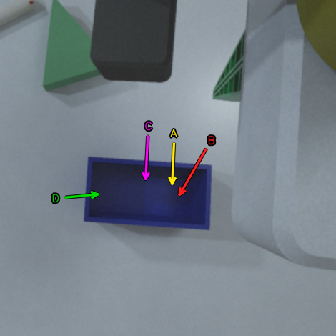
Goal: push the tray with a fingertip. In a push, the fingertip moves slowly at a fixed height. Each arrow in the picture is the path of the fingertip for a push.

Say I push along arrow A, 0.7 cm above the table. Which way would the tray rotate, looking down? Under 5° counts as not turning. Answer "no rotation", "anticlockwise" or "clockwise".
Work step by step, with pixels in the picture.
The push goes from (173, 143) to (172, 183).
In the picture, it goes mostly down.
The center of mass is at (143, 190).
The push's line passes right of the center of mass.
Pushing down, right of the center of mass, turns it clockwise.
Answer: clockwise
